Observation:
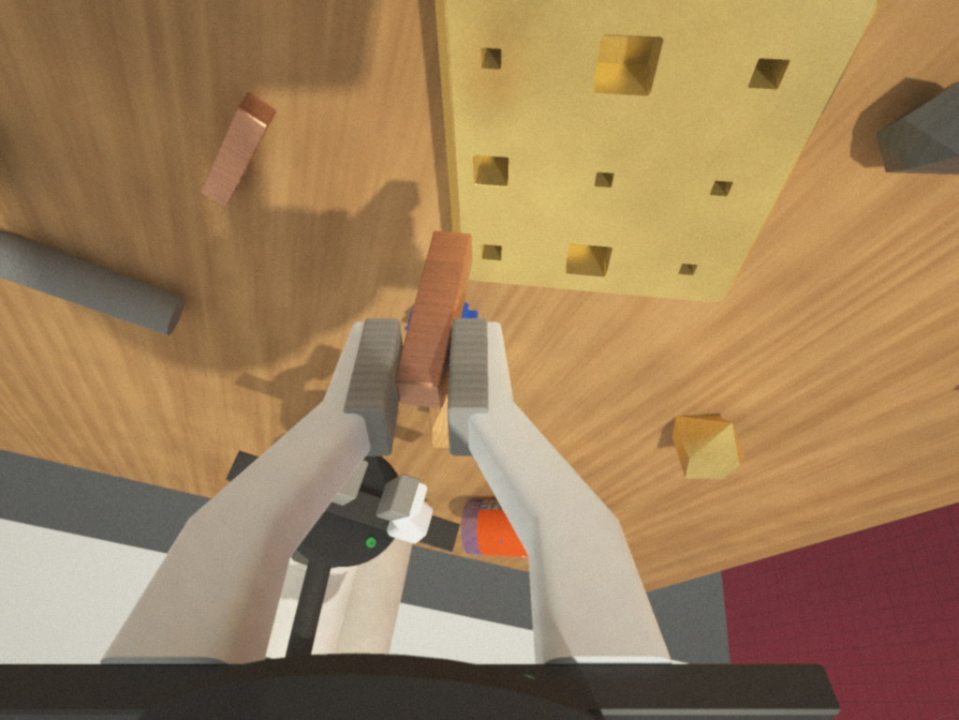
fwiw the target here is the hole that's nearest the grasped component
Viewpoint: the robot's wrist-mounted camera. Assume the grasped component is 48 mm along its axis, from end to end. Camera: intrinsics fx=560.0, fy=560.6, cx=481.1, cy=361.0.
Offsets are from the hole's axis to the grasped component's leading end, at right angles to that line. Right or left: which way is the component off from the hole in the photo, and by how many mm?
Left, 6 mm
